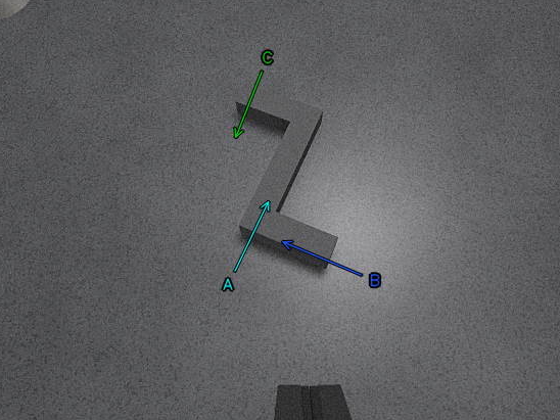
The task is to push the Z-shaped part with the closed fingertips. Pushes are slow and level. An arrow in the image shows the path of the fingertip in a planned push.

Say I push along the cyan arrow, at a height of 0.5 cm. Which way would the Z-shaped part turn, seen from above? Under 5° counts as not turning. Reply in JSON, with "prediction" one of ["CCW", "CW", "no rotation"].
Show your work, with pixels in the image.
The push goes from (234, 271) to (268, 201).
In the image, it goes mostly up.
The center of mass is at (283, 169).
The push's line passes through the center of mass.
Pushing up, through the center of mass, slides it with almost no turn.
Answer: {"prediction": "no rotation"}
